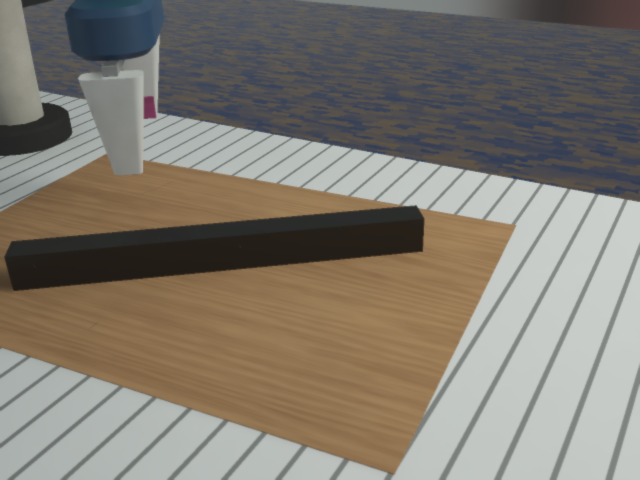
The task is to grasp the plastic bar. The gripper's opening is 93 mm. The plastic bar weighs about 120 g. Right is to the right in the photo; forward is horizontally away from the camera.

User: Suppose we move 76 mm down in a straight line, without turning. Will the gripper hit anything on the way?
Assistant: Yes.
